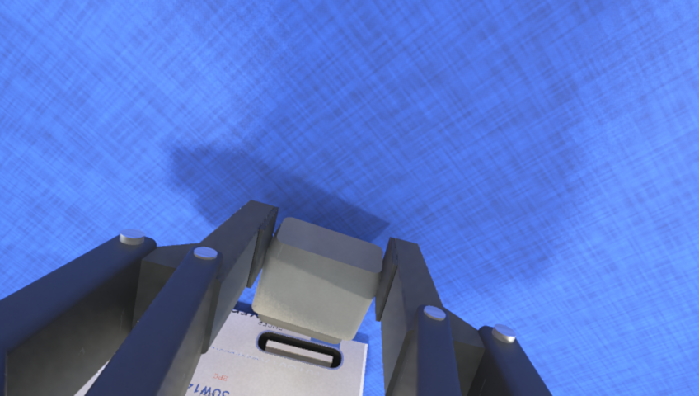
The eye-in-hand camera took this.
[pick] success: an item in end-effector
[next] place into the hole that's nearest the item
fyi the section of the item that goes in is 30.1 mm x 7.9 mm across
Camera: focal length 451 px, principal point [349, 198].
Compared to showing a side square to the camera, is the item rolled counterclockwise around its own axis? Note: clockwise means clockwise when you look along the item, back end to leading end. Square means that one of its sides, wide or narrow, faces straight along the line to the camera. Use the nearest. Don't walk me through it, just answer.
Yes
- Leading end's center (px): [300, 324]
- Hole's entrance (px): [300, 349]
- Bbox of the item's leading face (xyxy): [257, 305, 342, 344]
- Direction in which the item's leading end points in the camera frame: [-0.30, 0.78, 0.55]
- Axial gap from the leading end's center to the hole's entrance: 12 mm
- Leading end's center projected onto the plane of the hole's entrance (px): [294, 347]
